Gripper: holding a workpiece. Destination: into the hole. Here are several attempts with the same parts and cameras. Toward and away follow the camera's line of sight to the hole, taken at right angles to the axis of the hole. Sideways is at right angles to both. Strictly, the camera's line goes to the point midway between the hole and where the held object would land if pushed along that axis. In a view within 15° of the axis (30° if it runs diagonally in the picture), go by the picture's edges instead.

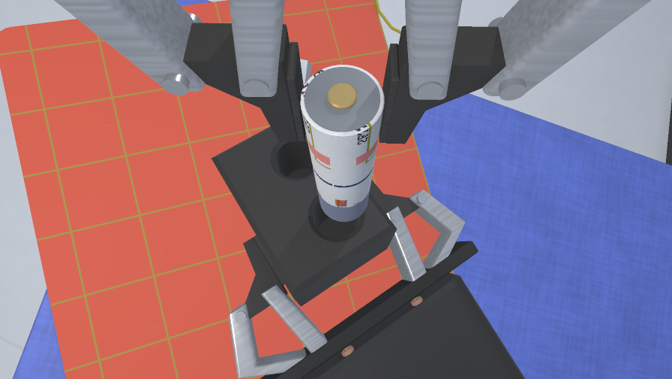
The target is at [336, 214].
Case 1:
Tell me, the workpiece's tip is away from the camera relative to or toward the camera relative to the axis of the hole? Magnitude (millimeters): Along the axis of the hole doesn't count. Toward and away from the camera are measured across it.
3.0 mm away

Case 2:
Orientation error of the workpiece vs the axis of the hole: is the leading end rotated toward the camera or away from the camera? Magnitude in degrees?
2° away
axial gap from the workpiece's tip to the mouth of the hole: 9.2 mm

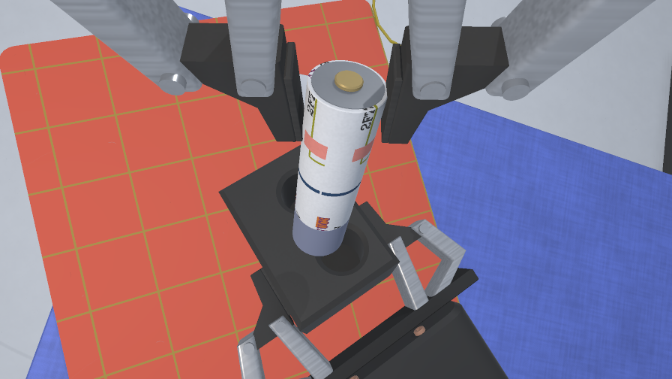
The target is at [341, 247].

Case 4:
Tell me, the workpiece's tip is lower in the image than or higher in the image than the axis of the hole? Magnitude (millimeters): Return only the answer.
0.1 mm lower

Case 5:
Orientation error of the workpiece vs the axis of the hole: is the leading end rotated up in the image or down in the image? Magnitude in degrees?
14° down

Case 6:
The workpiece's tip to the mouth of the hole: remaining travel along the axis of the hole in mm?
Hard to tell from nearly end-on: probably 19 to 35 mm. A side view would settle it.

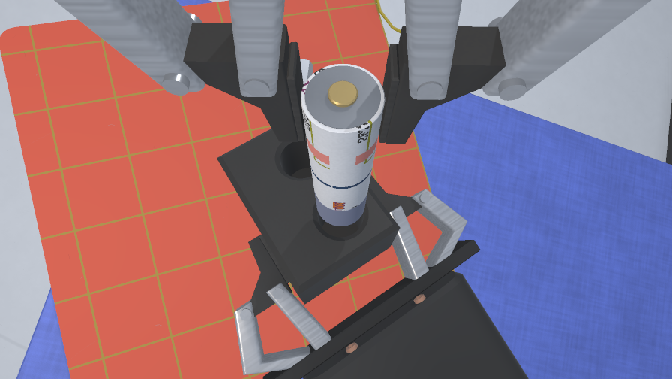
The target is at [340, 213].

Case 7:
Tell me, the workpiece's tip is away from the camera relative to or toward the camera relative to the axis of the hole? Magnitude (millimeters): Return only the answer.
0.0 mm

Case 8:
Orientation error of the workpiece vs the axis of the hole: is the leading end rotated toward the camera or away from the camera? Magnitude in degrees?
0°
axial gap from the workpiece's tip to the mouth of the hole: 11.1 mm

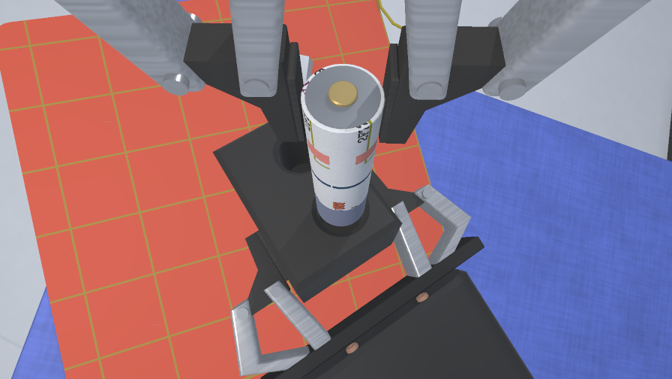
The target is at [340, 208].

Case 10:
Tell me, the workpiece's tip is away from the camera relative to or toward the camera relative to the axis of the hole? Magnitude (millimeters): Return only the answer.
0.0 mm

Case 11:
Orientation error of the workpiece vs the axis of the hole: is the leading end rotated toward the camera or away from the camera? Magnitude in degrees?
0°
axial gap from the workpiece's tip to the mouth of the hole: 5.5 mm

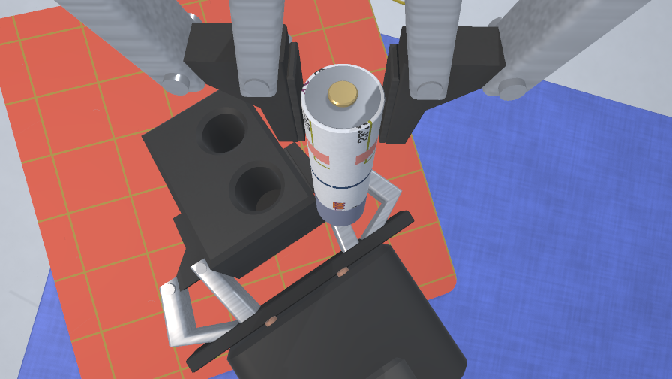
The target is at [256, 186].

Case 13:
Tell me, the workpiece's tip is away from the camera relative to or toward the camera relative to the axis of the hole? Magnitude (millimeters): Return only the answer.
24.3 mm toward

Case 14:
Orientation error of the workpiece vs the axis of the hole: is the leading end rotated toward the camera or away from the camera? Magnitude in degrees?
0°
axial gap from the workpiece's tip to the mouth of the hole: 1.2 mm

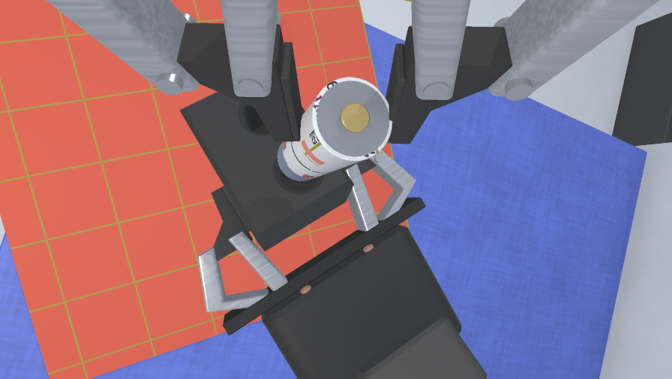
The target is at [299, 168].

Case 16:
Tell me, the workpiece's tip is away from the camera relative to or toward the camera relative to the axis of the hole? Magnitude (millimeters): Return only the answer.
1.9 mm toward

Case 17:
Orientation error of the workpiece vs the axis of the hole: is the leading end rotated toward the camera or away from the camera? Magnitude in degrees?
13° away
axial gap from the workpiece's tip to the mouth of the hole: 18.6 mm

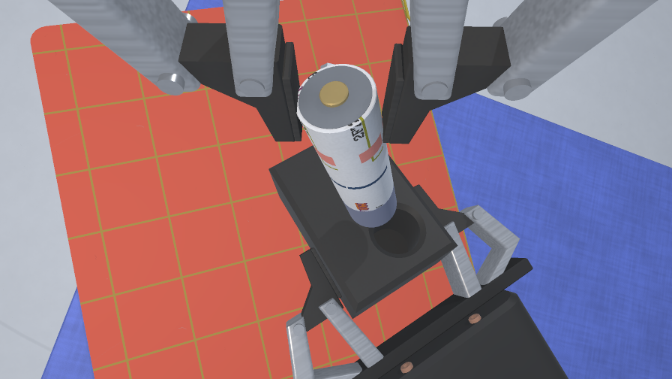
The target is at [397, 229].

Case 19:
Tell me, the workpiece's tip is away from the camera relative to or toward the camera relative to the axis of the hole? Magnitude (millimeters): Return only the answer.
1.6 mm away
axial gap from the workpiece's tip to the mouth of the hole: 12.2 mm
